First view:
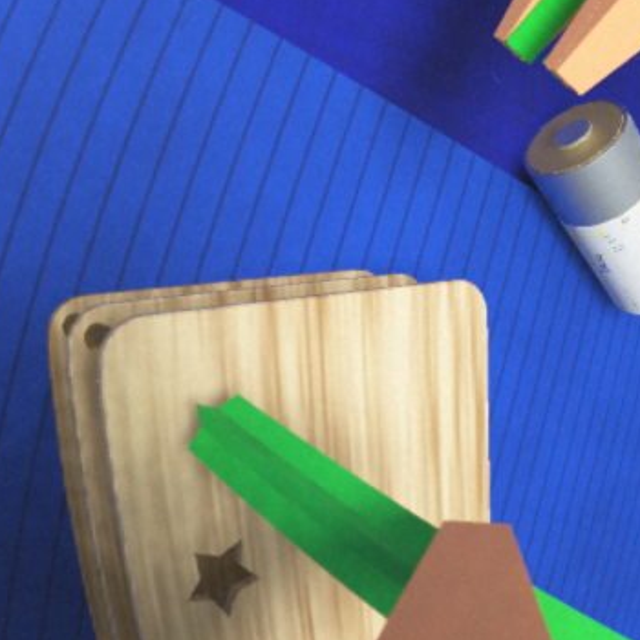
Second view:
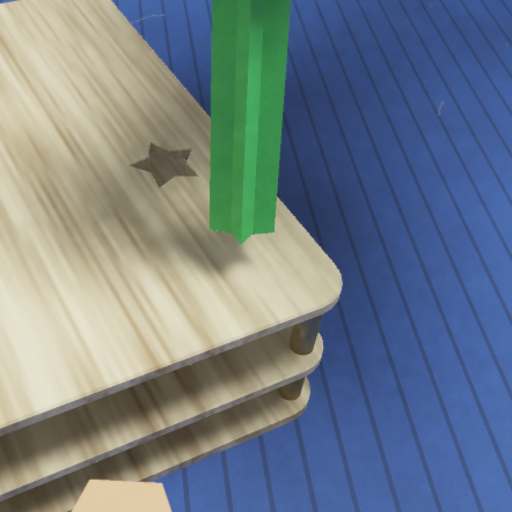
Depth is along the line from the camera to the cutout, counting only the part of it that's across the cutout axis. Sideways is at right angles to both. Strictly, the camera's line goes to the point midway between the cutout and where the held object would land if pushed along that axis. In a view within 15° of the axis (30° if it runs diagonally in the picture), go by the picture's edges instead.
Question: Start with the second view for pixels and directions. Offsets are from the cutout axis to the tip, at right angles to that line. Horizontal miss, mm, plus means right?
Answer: 15.9 mm
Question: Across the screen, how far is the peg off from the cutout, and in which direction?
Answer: 15.9 mm to the right
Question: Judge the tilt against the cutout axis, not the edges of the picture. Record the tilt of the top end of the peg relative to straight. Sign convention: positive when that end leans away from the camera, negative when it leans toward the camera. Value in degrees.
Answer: 7°
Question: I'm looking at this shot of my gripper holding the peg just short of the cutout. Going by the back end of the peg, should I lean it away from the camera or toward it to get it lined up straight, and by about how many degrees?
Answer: Toward the camera, 7°
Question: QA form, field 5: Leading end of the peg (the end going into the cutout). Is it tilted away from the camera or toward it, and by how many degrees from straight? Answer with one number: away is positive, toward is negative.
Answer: -7°
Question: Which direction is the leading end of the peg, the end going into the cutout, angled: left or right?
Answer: right
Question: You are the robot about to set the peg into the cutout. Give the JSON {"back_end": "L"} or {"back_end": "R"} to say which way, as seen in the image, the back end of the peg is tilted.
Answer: {"back_end": "L"}
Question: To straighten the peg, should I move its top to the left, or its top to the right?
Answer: Top to the right
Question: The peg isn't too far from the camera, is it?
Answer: No, it isn't.
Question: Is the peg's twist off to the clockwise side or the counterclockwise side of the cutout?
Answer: counterclockwise
